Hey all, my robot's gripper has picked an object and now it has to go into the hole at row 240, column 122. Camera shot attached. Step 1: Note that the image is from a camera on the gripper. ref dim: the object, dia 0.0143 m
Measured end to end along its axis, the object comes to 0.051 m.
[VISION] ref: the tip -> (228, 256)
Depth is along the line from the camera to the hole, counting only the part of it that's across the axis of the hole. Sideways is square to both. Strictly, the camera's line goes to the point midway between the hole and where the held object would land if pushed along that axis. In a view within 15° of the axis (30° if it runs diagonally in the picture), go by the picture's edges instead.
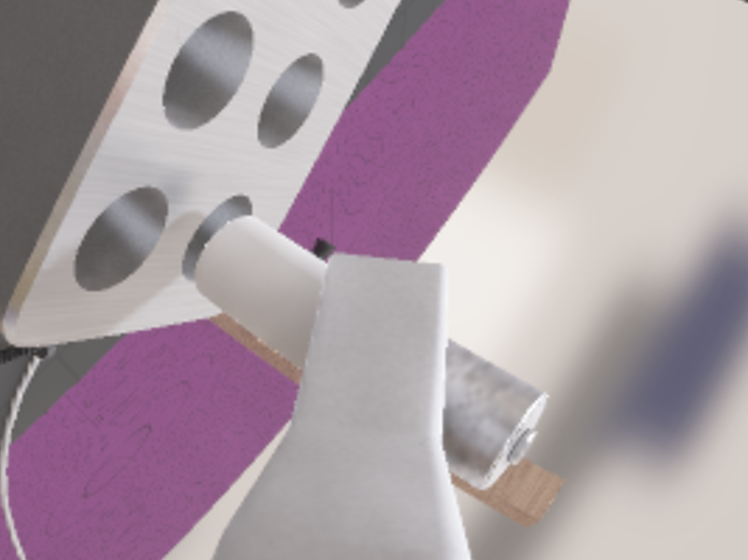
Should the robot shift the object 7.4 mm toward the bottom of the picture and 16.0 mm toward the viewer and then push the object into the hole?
Not yet. Swing the object's tail end 10 degrees away from the viewer, pivoting on its tip. Then make that move, and push it straight in.

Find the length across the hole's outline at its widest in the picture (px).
125 px

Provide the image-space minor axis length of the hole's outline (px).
64 px

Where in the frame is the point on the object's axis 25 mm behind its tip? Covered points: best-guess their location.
(358, 345)

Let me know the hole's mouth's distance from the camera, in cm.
10.0 cm

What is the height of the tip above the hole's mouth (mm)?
6.8 mm

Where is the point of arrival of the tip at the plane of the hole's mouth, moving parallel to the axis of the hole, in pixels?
(195, 232)

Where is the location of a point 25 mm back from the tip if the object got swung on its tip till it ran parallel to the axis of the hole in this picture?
(366, 348)

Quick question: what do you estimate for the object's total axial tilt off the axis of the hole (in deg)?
10 degrees
